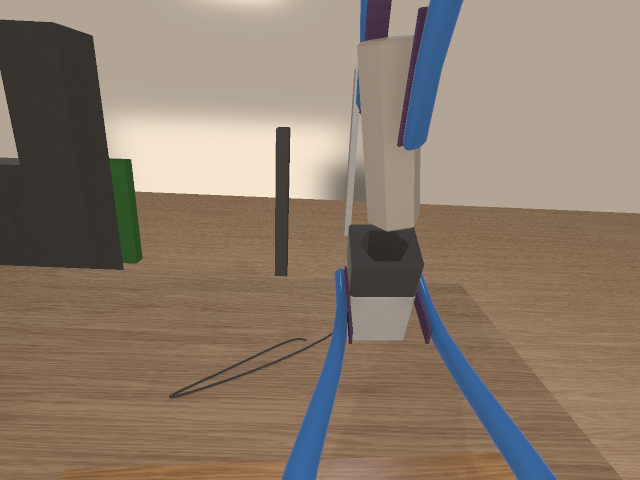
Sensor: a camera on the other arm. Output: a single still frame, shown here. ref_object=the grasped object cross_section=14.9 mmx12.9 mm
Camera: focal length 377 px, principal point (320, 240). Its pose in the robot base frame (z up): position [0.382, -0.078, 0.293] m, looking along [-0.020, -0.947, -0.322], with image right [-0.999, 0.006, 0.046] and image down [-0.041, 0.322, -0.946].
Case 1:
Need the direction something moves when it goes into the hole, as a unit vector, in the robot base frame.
[-0.04, -0.42, -0.91]
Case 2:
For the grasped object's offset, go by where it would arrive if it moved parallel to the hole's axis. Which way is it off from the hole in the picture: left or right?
Right
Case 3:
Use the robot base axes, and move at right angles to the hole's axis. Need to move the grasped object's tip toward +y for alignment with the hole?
no
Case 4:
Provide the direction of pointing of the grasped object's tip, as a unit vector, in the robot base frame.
[-0.16, -0.18, -0.97]
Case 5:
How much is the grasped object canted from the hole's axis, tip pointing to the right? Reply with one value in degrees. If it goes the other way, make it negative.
9.9
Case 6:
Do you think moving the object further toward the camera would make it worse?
Yes
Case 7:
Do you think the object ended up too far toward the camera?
Yes
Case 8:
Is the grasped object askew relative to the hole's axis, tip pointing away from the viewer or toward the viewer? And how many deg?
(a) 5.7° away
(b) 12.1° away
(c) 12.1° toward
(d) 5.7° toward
c
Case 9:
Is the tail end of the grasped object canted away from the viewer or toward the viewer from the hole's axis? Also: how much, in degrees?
12.1° away
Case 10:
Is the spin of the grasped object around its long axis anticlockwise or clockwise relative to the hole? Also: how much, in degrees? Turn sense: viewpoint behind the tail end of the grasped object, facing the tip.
6.7° anticlockwise
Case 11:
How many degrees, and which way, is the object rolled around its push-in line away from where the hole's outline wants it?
6.7° counterclockwise.
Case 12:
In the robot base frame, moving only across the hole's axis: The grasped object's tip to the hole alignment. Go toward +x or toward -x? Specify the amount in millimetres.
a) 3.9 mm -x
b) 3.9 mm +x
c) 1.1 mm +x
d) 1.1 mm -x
c
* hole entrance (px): (384, 244)
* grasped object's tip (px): (393, 220)
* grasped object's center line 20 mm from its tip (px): (392, 151)
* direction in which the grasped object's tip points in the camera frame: [0.12, 0.86, 0.49]
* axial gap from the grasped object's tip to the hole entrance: 11.3 mm
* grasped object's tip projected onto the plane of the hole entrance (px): (388, 248)
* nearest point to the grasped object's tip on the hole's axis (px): (389, 216)
